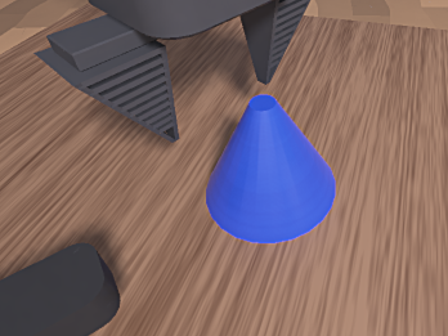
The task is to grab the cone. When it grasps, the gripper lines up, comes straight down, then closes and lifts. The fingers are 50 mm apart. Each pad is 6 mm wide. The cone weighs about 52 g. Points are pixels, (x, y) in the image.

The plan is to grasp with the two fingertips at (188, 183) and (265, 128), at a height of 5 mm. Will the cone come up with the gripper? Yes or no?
No
